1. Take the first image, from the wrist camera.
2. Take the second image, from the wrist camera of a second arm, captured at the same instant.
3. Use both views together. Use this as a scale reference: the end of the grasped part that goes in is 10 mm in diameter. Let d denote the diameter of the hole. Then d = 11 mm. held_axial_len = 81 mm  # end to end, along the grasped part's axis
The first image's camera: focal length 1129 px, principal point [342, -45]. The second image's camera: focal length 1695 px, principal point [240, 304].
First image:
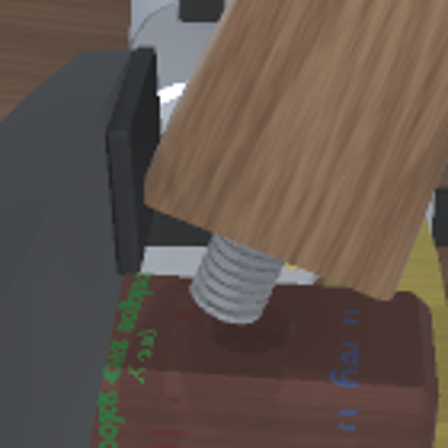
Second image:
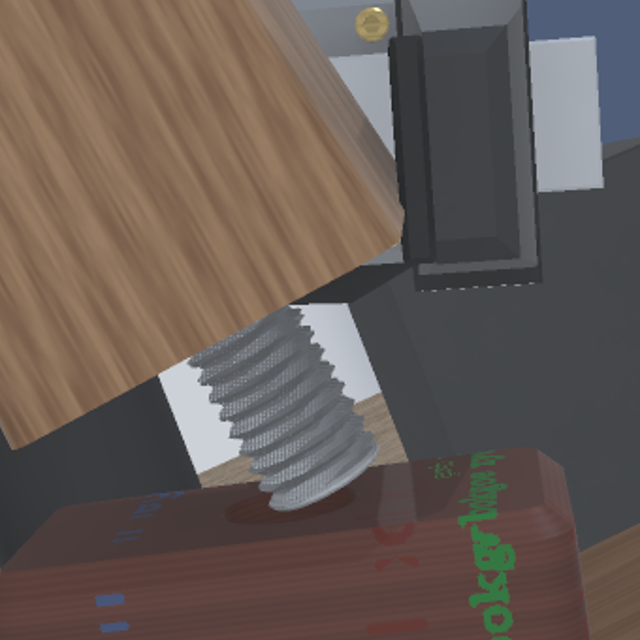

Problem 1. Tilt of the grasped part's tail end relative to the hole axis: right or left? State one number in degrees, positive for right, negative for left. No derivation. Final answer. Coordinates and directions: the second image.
-20
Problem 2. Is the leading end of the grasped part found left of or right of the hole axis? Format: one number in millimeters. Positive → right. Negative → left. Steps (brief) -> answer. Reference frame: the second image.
Tip at [327, 479], hole at [289, 504]
Gap along the axis ≈ 2.1 mm
Pushed straight in, it lands at [331, 505]
Its miss has a component of 40.7 px right
Scale that way ≈ 12.69 px/mm
Offset = 40.7 / 12.69 = 3.2 mm
=> +3.2
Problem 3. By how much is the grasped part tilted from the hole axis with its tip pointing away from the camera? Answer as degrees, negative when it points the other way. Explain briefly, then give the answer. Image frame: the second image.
If it were straight, the grasped part would be seen about 77° from end-on
It's seen about 76° from end-on
Its tail end leans 77 - 76 = 1° toward the camera, so its tip points away from the camera
=> +1
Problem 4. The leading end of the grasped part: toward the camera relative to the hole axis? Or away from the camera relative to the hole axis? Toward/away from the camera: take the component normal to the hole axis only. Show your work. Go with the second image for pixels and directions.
The second image: tip at [327, 479], hole at [289, 504]
The first image: tip at [225, 301], hole at [250, 326]
Let g be the gap along the axis, d the offset away from the second image's camera, and s the offset to the right in the second image
s ≈ 3.2 mm
In the second image it looks 1.4 mm out along the axis: 0.97 g + 0.23 d = 1.4
In the first image it looks 2.9 mm out along the axis: 0.82 g - 0.57 d - 0.04 s = 2.9
Solving: g = 2.0 mm, d = -2.4 mm
=> toward
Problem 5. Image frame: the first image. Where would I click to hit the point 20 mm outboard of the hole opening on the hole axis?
[257, 183]
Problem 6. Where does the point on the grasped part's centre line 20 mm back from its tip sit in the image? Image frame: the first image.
[287, 166]
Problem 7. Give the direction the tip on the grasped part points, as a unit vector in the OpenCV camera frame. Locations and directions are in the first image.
[-0.40, 0.89, 0.19]
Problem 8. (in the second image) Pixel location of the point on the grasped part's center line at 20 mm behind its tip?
[199, 258]
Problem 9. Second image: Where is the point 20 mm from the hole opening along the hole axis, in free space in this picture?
[249, 257]
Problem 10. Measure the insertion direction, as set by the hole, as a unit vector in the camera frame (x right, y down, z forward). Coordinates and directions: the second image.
[0.16, 0.98, 0.12]
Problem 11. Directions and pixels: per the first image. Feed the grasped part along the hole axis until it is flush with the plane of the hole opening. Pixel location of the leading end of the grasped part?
[224, 315]
